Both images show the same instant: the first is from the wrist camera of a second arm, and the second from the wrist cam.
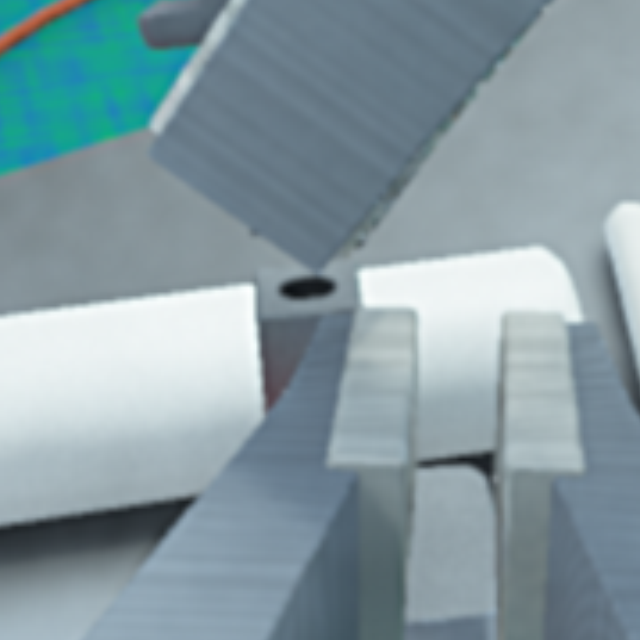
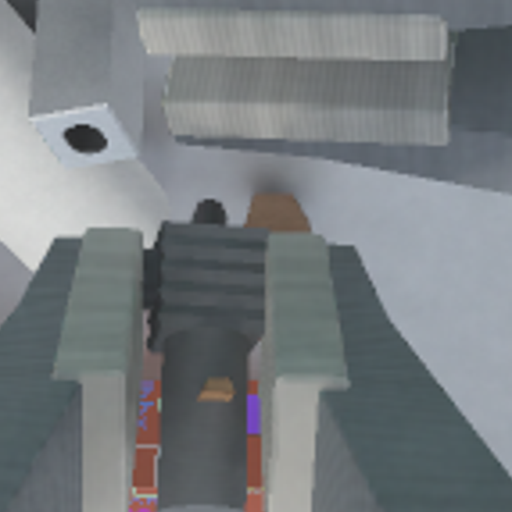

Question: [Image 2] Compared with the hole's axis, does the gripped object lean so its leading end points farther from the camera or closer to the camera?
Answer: closer
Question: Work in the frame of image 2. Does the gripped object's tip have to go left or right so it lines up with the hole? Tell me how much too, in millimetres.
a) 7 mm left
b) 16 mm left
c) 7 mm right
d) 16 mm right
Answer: b
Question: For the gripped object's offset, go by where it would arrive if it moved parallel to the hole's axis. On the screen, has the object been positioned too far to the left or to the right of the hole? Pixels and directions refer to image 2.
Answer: It has been positioned too far to the right.
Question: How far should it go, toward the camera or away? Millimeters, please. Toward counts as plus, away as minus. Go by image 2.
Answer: -11 mm
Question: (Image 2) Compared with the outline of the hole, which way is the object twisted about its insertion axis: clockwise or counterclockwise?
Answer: It's twisted clockwise.
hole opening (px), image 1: [307, 287]
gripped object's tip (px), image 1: [346, 244]
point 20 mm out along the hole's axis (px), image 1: [295, 138]
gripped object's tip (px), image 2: [209, 205]
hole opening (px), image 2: [85, 139]
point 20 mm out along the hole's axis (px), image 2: [77, 268]
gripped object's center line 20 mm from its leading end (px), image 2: [205, 364]
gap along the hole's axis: 16 mm
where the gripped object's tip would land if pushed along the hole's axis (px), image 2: [209, 97]
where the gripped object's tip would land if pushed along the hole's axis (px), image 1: [354, 373]
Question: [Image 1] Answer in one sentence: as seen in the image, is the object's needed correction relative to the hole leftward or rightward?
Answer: Its needed correction is leftward.
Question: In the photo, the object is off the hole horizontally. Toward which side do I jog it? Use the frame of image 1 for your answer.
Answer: The left side
